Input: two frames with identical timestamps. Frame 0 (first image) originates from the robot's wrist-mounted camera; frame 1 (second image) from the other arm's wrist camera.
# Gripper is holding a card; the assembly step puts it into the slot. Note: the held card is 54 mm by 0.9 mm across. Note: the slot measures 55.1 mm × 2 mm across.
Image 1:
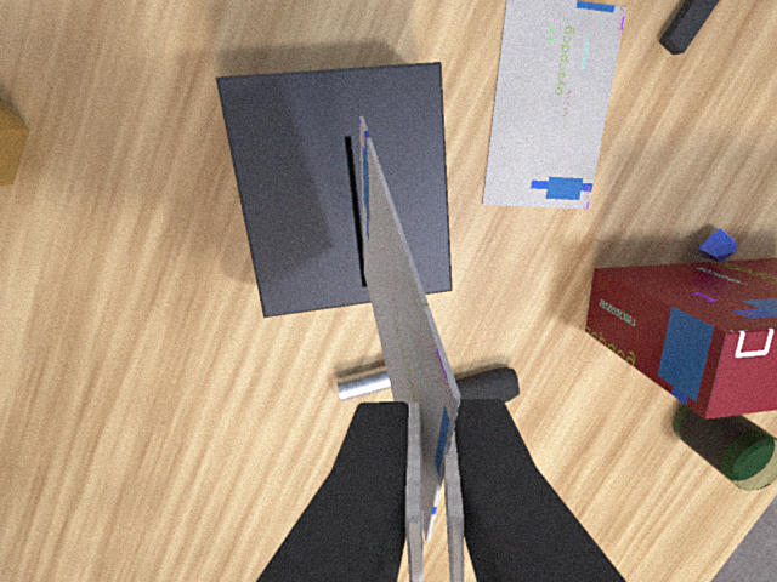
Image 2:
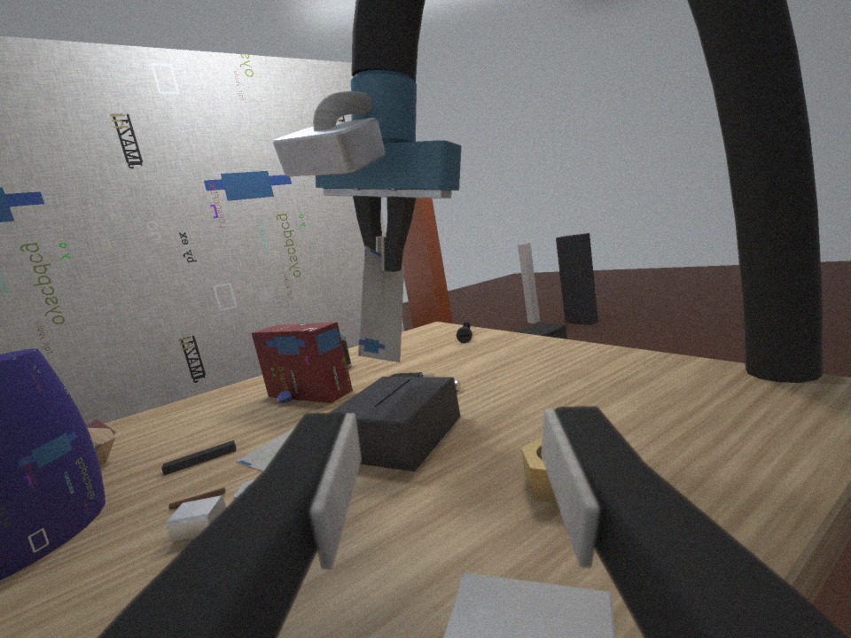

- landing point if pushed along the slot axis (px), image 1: [354, 192]
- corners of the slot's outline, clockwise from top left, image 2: [374, 406], [408, 379], [410, 379], [376, 406]
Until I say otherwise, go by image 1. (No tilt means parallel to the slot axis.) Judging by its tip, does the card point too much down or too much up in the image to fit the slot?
up
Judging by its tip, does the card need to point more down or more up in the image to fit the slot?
down
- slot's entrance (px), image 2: [393, 392]
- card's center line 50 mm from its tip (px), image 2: [383, 298]
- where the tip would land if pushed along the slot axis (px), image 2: [388, 396]
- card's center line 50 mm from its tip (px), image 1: [397, 330]
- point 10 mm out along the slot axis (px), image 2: [391, 380]
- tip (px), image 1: [363, 204]
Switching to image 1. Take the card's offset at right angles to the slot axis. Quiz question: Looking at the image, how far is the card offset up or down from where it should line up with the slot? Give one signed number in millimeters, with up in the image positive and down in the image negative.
+8.5 mm
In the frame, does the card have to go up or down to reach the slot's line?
It has to go down in the frame.
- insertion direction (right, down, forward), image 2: [0.18, 0.97, 0.19]
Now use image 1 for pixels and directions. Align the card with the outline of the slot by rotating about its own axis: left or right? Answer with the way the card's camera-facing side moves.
left
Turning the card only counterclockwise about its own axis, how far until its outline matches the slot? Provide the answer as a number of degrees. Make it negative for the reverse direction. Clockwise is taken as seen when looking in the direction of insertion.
2
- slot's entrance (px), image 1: [356, 215]
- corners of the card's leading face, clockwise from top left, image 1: [359, 121], [363, 121], [366, 269], [364, 269]
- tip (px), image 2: [380, 359]
